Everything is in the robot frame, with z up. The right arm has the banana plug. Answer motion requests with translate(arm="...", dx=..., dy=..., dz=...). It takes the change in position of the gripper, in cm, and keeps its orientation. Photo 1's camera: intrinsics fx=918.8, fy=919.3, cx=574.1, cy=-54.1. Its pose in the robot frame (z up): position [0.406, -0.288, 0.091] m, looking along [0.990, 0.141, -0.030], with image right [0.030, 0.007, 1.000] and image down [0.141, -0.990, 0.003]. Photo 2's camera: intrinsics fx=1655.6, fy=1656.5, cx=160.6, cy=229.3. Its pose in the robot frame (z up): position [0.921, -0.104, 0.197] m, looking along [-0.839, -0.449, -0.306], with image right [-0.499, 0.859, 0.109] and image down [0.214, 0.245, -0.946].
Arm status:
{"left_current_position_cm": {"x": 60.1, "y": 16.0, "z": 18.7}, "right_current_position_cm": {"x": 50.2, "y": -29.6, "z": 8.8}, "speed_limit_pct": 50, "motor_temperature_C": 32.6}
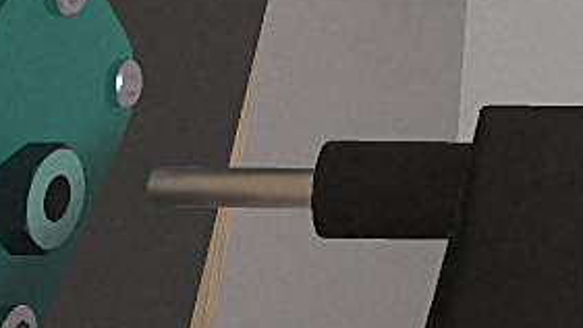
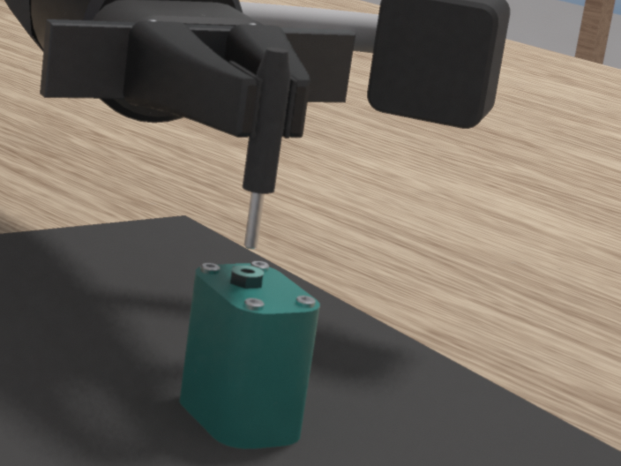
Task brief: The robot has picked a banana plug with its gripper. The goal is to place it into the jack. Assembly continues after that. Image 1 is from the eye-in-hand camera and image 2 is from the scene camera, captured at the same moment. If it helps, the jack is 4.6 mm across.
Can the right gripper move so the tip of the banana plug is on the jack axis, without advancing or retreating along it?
translate(arm="right", dx=-0.2, dy=-0.1, dz=0.0)

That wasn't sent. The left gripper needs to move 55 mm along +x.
translate(arm="left", dx=5.5, dy=0.0, dz=0.0)
